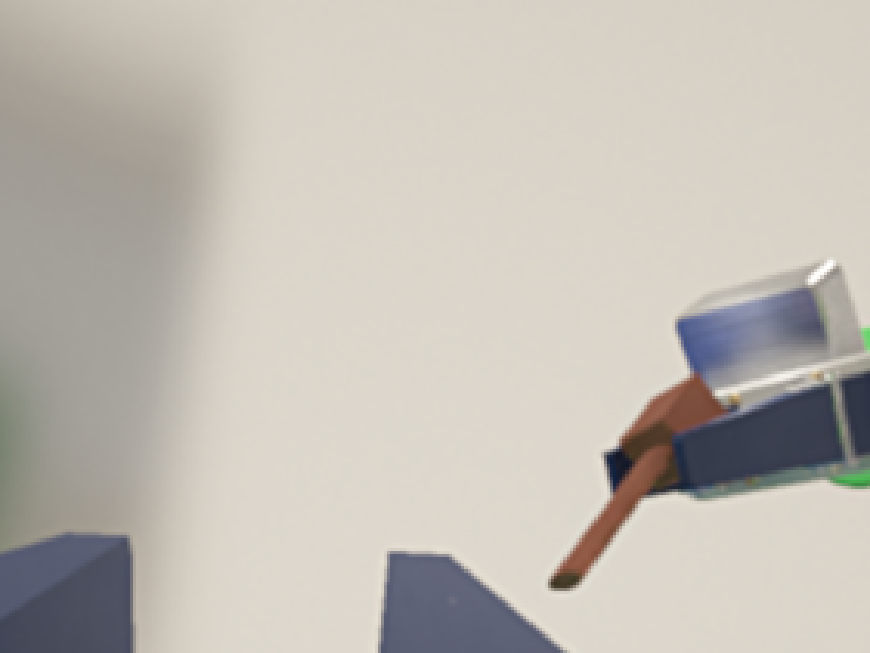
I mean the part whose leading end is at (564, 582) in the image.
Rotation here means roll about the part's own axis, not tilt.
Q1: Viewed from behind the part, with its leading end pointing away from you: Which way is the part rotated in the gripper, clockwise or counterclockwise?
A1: Clockwise

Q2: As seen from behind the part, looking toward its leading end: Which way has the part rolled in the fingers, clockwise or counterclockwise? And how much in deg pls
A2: 13 deg clockwise
